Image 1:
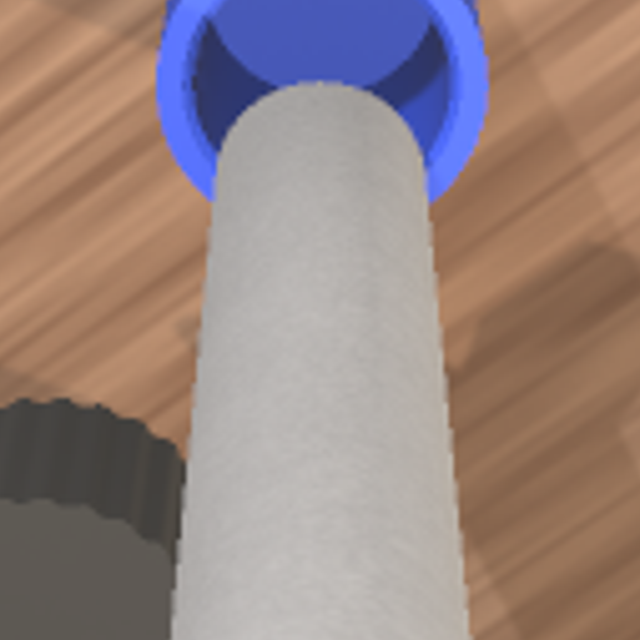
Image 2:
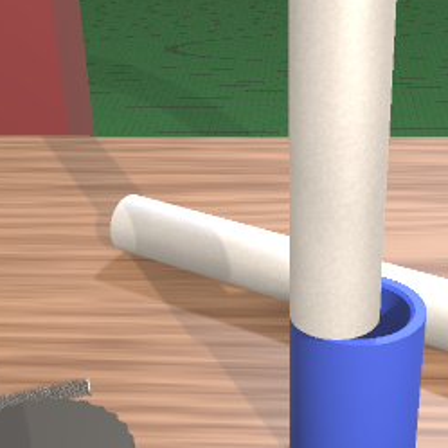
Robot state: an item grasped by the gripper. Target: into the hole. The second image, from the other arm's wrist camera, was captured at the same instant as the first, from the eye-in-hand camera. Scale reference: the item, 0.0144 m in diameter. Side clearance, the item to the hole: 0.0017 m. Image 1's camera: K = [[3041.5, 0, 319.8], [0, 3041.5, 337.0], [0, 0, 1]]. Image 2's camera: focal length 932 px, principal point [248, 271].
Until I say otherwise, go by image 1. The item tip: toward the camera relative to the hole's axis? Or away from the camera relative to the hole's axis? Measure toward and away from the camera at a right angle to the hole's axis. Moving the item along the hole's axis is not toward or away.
Away

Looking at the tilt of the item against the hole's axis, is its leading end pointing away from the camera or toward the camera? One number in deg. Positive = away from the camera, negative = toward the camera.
0.0
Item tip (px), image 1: [320, 182]
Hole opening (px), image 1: [321, 87]
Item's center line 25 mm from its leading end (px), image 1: [320, 318]
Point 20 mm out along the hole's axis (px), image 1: [321, 185]
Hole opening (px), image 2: [357, 307]
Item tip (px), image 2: [334, 314]
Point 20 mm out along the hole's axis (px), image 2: [361, 198]
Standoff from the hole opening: 0.0016 m
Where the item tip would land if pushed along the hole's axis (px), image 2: [334, 322]
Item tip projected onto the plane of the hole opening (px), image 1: [320, 174]

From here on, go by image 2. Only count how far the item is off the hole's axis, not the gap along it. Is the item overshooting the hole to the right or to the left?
left
